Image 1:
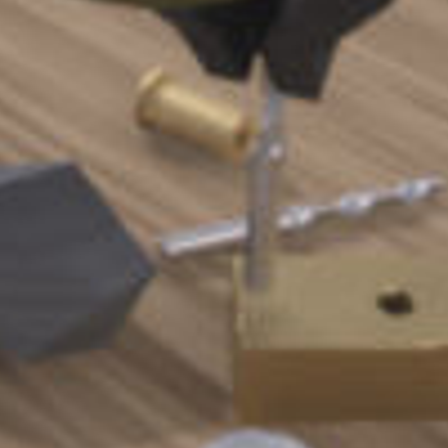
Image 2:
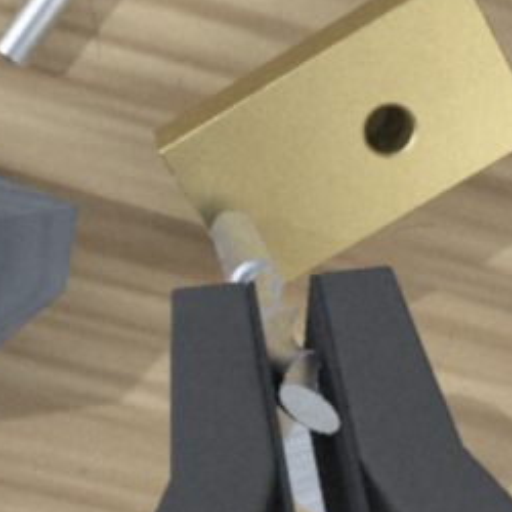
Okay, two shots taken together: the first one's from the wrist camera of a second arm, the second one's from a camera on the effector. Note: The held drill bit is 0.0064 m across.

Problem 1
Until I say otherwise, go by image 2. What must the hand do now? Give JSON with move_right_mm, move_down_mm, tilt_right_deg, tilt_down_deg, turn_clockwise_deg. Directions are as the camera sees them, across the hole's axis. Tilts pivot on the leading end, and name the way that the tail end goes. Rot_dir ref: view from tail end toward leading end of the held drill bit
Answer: {"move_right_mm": 24.5, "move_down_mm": -14.5, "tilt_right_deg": 1, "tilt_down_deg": 2, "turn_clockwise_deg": 0}
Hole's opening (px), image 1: [396, 302]
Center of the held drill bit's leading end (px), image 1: [257, 285]
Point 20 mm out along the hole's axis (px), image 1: [408, 222]
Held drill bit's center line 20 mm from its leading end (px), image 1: [265, 201]
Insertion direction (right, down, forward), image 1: [0.00, 0.84, 0.54]
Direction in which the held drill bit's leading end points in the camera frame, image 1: [-0.01, 0.86, 0.51]
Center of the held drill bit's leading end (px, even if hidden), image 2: [232, 230]
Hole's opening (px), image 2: [389, 130]
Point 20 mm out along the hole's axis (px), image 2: [425, 153]
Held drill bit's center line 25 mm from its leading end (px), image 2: [249, 270]
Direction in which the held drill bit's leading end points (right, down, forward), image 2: [-0.03, -0.22, 0.97]
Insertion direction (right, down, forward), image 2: [-0.05, -0.25, 0.97]
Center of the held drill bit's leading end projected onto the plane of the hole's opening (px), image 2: [229, 223]
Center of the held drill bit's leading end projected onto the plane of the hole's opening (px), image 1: [256, 301]
